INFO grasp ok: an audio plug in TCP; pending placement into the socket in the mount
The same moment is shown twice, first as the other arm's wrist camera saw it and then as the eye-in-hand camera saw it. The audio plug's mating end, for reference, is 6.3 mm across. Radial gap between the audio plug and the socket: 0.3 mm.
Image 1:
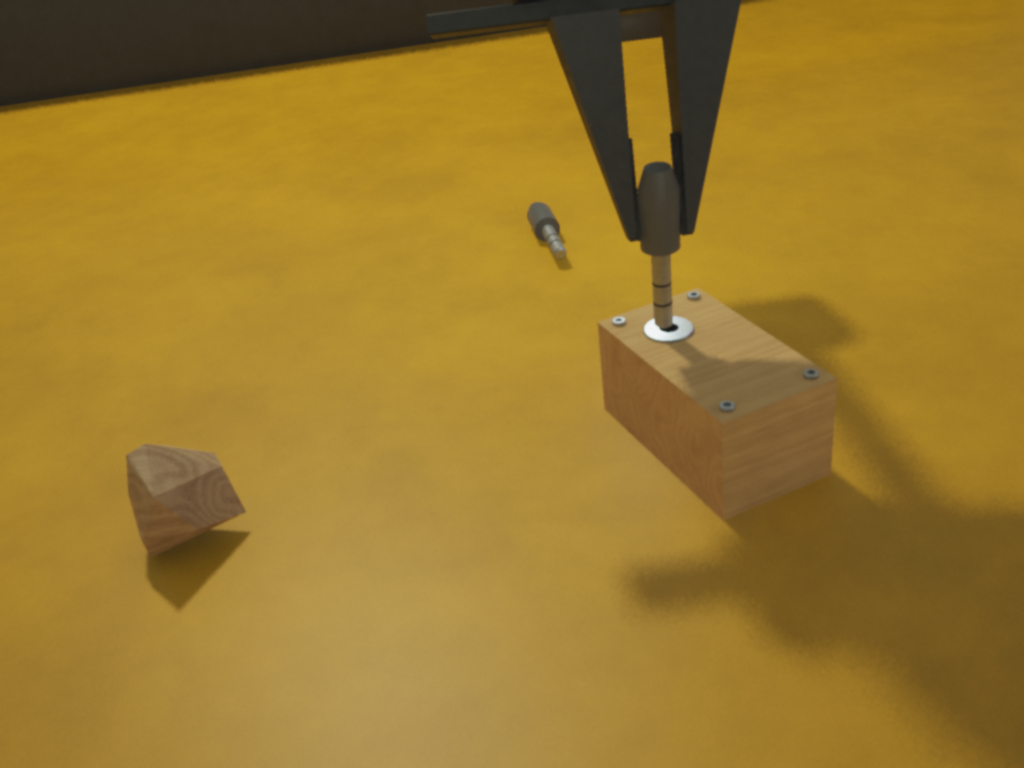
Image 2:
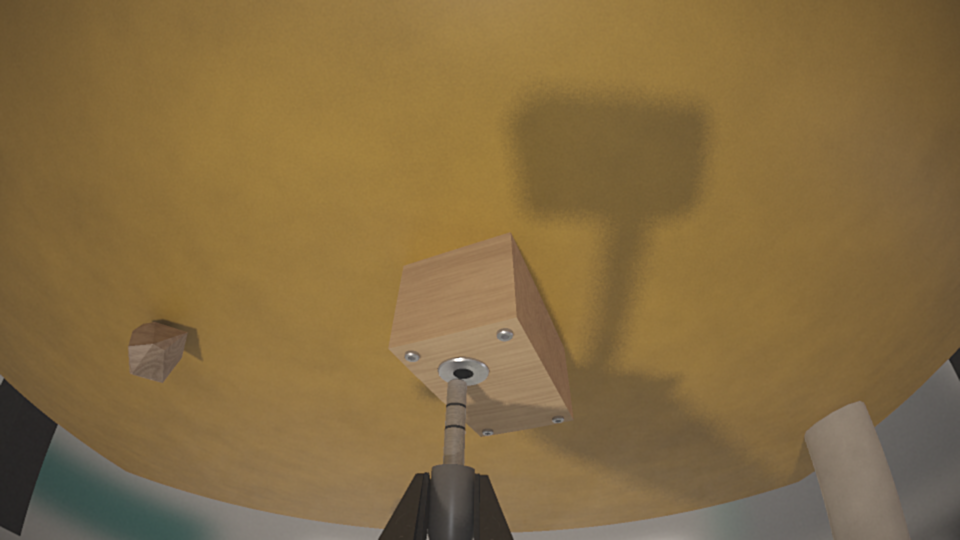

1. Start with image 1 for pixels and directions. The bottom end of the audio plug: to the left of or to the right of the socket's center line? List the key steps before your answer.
Tip at [663, 325], socket at [668, 327]
Gap along the axis ≈ 2.2 mm
Pushed straight in, it lands at [663, 330]
Its miss has a component of 5.1 px left
Scale that way ≈ 2.98 px/mm
Offset = 5.1 / 2.98 = 1.7 mm
=> Left
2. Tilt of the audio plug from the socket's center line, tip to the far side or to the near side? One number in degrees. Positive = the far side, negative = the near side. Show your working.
If it were straight, the audio plug would be seen about 60° from end-on
It's seen about 57° from end-on
Its back end leans 60 - 57 = 3° to the near side, so its tip points to the far side
=> 3
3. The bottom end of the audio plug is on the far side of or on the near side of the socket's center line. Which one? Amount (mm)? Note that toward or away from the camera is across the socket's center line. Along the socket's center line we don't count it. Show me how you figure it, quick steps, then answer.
Image 1: tip at [663, 325], socket at [668, 327]
Image 2: tip at [457, 381], socket at [463, 373]
Let g be the gap along the axis, d the offset away from image 1's camera, and s the offset to the right in image 1
s ≈ -1.7 mm
In image 1 it looks 1.0 mm out along the axis: 0.87 g + 0.5 d = 1.0
In image 2 it looks 2.6 mm out along the axis: 0.86 g - 0.51 d + 0.05 s = 2.6
Solving: g = 2.1 mm, d = -1.7 mm
=> 1.7 mm to the near side
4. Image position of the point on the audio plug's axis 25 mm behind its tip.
[660, 260]
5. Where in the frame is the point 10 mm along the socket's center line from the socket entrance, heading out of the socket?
[667, 301]
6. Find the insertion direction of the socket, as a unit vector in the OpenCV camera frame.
[0.12, 0.84, 0.53]
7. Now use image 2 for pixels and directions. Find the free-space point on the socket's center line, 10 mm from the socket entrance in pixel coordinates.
[462, 400]
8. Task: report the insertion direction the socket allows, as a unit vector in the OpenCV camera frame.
[0.01, -0.70, 0.71]
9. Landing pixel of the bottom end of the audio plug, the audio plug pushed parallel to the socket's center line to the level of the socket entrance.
[457, 375]
